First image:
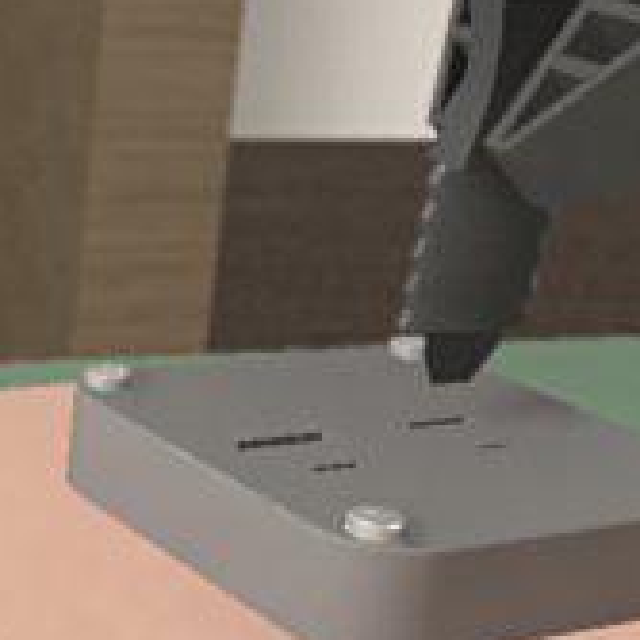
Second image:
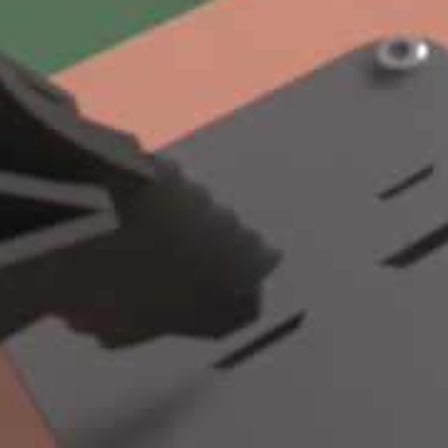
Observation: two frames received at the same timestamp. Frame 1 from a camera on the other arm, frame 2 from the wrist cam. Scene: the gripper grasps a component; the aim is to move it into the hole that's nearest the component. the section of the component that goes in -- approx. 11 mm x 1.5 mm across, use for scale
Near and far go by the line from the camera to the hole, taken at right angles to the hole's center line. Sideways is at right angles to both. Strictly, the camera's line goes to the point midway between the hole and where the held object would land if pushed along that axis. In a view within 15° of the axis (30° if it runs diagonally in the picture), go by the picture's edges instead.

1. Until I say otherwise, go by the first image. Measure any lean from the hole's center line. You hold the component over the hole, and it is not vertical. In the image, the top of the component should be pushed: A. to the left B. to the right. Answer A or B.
A

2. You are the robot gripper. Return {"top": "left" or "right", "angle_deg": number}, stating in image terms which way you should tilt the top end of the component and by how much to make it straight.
{"top": "left", "angle_deg": 3.8}

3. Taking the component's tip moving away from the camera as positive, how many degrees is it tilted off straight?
3.9°

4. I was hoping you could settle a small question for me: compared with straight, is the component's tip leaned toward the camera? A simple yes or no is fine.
No

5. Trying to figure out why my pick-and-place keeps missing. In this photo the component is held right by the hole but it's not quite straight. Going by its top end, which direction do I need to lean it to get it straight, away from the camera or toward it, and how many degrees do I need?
Away from the camera, 3.9°

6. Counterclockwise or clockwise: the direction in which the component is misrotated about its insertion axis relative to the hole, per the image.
clockwise

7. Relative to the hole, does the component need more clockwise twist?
No.

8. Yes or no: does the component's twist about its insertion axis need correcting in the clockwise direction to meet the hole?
No
